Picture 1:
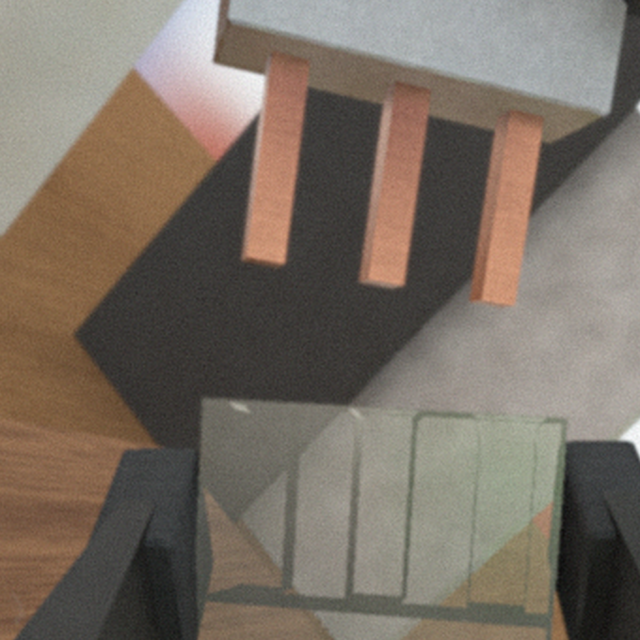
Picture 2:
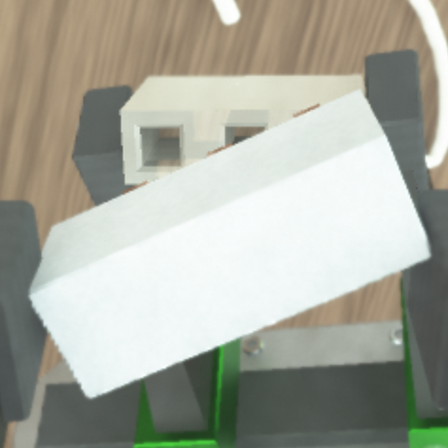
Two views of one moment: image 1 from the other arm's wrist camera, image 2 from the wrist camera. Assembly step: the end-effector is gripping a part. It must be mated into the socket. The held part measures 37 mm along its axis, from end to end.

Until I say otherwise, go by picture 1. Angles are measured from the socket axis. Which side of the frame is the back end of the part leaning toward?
Right
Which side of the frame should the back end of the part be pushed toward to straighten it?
Left
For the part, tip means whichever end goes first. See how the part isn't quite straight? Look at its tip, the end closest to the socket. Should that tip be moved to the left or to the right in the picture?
Right
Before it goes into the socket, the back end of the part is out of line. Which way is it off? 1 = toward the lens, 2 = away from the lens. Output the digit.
1
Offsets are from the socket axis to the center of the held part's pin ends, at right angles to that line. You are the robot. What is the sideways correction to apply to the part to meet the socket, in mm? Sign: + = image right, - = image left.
+1 mm
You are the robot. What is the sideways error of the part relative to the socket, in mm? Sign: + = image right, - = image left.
-1 mm
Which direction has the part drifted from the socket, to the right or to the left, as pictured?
It has drifted to the left.
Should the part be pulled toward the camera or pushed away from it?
pulled
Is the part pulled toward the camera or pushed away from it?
pushed
